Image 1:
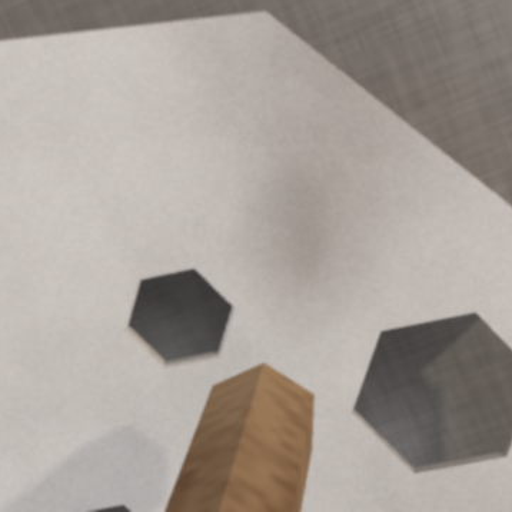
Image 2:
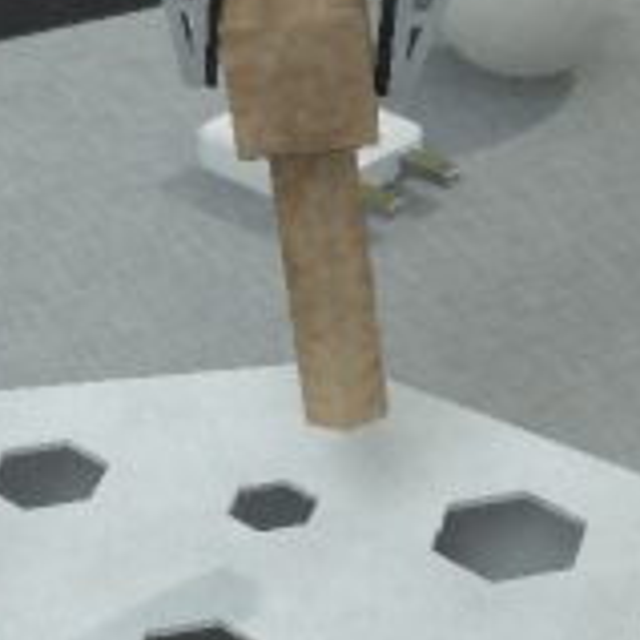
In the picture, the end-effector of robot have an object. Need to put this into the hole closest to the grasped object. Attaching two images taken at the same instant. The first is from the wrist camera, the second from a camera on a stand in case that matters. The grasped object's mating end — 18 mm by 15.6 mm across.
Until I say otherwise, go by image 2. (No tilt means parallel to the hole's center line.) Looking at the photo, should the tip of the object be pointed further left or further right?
It should be pointed further left.

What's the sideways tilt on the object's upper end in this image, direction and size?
Left, 5.6°

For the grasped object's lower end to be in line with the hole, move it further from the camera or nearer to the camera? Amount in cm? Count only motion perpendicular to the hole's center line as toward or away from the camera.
further, 0.49 cm

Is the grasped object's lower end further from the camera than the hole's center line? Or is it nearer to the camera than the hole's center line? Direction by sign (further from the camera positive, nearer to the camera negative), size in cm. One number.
-0.49

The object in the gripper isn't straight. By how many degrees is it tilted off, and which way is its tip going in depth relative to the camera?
2.4°, tip toward the camera

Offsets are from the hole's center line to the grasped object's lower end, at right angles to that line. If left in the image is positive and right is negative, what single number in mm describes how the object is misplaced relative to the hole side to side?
-14.9 mm

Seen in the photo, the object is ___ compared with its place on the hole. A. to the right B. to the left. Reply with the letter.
A

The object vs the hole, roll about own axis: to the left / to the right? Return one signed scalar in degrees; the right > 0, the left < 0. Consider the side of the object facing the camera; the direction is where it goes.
+15.0

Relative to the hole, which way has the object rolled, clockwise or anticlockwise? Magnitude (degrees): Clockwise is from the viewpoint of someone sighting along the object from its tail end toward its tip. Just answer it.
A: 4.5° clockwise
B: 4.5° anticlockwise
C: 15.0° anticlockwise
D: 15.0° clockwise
C
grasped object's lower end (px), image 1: (262, 416)
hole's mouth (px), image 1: (179, 318)
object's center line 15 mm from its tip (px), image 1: (249, 463)
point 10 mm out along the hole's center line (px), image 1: (174, 343)
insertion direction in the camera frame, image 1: [0.09, -0.29, 0.95]
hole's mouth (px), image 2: (272, 504)
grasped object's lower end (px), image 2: (346, 408)
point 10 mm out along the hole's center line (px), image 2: (271, 461)
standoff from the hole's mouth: 2.51 cm
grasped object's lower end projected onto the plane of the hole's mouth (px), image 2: (349, 516)
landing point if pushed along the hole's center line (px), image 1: (265, 347)

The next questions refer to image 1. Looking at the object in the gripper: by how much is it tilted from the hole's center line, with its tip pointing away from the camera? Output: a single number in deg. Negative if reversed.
+1.7

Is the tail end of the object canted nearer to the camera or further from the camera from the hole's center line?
nearer

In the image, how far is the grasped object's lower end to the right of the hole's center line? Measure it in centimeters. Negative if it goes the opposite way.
+1.54

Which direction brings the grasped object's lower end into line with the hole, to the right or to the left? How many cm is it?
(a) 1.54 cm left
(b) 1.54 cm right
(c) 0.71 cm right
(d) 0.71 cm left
a

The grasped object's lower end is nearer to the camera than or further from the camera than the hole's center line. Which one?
further

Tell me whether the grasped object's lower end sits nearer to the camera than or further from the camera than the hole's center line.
further
